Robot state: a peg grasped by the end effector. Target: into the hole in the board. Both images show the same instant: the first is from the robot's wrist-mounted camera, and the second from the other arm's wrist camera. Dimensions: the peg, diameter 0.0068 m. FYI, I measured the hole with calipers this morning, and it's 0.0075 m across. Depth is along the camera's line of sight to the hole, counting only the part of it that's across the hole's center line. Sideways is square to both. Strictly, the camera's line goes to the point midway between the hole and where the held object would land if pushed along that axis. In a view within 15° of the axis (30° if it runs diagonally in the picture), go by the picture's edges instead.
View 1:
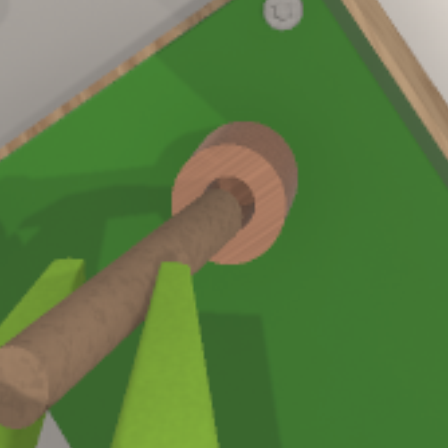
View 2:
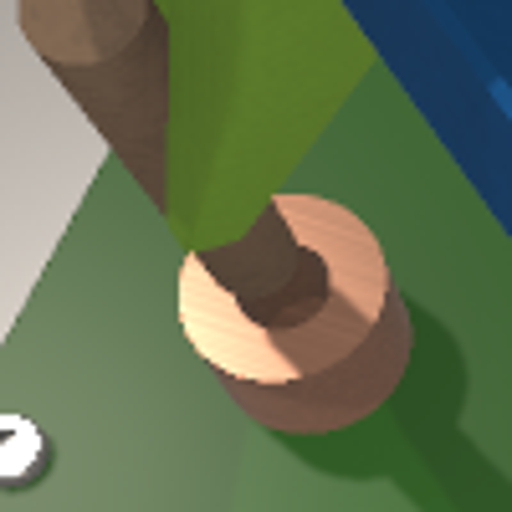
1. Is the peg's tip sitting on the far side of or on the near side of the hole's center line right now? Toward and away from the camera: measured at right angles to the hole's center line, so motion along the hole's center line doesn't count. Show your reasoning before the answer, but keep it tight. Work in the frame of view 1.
View 1: tip at x=217, y=215, hole at x=228, y=204
View 2: tip at x=252, y=255, hole at x=282, y=286
Let g be the gap along the axis, d the offset away from view 1's camera, and s the offset to the right in view 1
s ≈ -0.4 mm
In view 1 it looks 1.9 mm out along the axis: 0.36 g + 0.93 d = 1.9
In view 2 it looks 3.1 mm out along the axis: 0.45 g - 0.39 d + 0.81 s = 3.1
Solving: g = 7.0 mm, d = -0.7 mm
Final answer: near side
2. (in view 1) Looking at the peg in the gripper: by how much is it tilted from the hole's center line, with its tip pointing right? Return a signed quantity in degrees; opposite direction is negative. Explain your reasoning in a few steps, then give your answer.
Tip at x=217, y=215
50 mm back along its center line: x=17, y=383
If it were straight, that would be at x=98, y=415
The difference has a component of 86.5 px left
At about 11.49 px/mm, that's 86.5 / 11.49 = 7.5 mm
Its back end leans asin(7.5 / 50) = 9° that way, so its tip points right
Final answer: +9
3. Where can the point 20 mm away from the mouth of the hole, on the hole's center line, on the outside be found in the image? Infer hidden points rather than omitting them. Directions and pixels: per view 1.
x=195, y=260
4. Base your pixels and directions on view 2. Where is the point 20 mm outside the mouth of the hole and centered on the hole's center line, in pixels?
x=222, y=175
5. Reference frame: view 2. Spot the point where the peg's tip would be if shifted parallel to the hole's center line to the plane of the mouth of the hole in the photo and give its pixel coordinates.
x=273, y=291
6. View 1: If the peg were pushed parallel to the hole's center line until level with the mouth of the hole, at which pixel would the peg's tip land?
x=228, y=197
